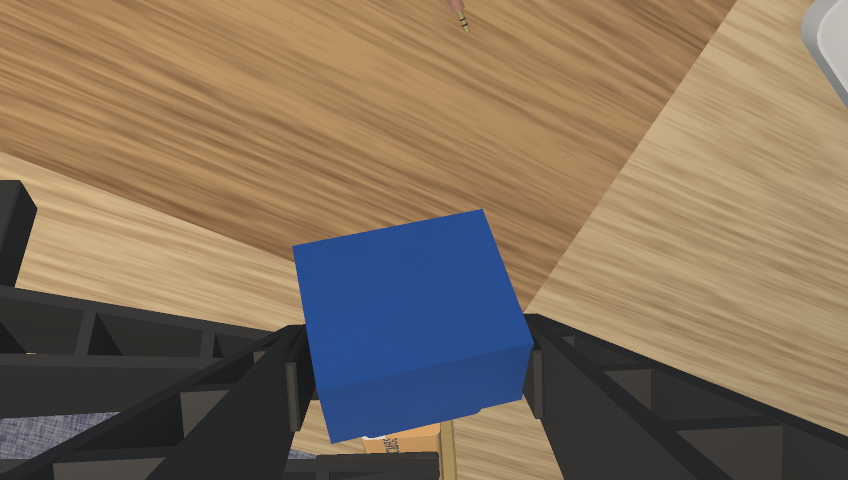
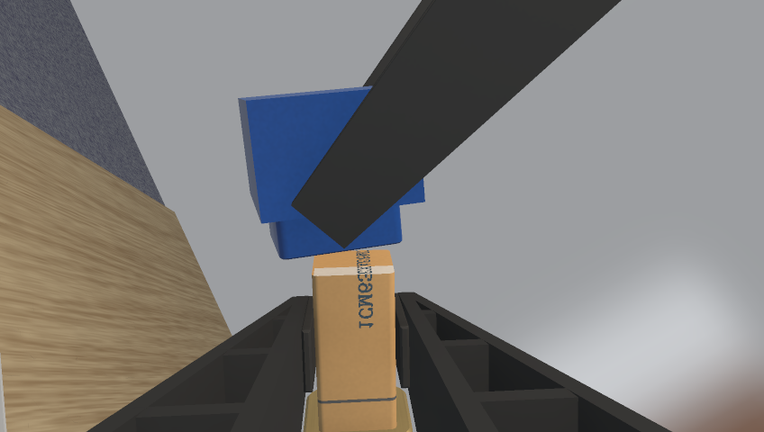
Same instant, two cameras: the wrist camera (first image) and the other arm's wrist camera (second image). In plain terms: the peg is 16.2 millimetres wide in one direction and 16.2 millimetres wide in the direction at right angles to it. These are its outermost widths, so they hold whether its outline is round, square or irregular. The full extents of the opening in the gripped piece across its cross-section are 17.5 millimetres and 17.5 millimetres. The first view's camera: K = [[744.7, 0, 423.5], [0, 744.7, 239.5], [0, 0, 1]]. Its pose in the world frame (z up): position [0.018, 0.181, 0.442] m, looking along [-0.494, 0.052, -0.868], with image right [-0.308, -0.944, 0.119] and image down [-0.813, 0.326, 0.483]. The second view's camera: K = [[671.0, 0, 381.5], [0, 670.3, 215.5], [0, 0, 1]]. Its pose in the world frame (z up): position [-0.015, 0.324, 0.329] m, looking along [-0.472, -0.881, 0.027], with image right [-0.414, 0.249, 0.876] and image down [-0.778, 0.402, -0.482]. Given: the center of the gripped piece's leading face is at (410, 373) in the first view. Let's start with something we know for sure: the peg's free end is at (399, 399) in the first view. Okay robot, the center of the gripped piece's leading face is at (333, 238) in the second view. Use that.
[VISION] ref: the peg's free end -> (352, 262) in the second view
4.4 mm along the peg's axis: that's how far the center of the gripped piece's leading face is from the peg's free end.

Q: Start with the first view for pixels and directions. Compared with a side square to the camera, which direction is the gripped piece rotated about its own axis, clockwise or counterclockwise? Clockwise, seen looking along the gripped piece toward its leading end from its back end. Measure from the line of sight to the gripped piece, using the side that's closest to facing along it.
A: counterclockwise
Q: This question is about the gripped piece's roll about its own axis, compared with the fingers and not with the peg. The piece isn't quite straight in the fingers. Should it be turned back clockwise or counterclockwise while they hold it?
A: It should be turned back clockwise, 11 degrees.
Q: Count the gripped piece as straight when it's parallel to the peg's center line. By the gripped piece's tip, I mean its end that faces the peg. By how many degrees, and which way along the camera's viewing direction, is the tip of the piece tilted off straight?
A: 3° toward the camera
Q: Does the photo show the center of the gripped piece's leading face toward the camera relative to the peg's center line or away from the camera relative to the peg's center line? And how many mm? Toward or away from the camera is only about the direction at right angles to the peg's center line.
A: away, 3.6 mm
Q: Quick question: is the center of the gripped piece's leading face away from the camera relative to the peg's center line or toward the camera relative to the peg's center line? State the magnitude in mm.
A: away, 3.6 mm
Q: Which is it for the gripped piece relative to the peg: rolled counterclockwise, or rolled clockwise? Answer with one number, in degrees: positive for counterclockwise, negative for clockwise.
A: 11
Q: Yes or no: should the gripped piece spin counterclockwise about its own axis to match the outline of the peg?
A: no
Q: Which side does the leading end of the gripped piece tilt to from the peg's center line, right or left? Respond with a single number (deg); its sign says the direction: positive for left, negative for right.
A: 3
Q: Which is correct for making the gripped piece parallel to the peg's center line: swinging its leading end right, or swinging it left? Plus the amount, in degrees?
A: right, 3 deg
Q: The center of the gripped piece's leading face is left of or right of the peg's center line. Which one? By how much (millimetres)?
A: right, 3.3 mm
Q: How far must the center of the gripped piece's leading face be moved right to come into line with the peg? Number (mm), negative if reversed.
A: -3.3
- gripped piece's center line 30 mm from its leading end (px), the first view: (407, 292)
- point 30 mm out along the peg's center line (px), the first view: (386, 335)
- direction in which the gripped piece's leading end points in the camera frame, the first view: [0.01, 0.61, 0.79]
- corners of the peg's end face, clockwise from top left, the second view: (314, 251), (389, 249), (394, 273), (311, 276)
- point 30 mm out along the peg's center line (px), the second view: (348, 115)
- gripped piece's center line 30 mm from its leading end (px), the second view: (317, 92)
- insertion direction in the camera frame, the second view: [0.02, 0.97, 0.24]
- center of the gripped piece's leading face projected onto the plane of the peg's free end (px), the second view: (333, 258)
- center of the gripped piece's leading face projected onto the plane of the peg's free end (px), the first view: (412, 381)
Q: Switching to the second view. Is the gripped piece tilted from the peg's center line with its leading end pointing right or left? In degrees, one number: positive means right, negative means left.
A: 4
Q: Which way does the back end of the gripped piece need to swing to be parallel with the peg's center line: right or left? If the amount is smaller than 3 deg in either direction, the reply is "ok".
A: right
